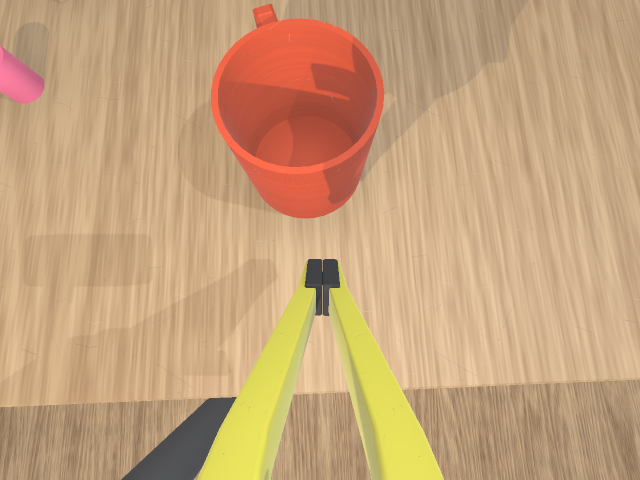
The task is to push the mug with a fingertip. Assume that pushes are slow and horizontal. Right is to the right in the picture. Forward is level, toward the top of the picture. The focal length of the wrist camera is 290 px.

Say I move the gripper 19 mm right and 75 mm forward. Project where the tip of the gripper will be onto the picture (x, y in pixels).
[357, 135]

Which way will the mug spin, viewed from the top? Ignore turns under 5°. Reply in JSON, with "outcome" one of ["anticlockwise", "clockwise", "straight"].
{"outcome": "anticlockwise"}
